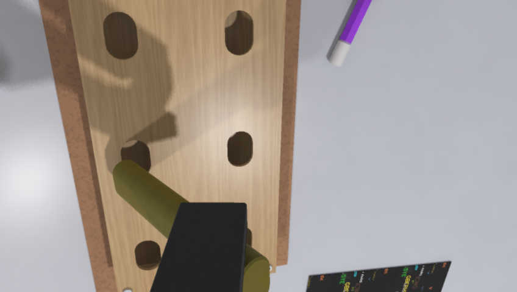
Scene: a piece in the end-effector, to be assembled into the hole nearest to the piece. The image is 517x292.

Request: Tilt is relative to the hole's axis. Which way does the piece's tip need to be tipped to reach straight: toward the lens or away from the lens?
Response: Toward the lens, by 6°.

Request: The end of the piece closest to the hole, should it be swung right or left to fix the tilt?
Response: It should be swung right.

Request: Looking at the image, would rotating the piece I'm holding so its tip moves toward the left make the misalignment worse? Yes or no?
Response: Yes

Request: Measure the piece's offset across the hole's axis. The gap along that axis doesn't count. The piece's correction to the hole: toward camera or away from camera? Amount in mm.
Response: Toward camera, 5 mm.

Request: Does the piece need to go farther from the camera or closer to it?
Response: Closer to the camera, by 5 mm.

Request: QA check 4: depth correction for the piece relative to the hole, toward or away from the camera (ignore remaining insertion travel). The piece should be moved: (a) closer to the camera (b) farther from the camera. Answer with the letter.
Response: a

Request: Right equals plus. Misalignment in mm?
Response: -4 mm
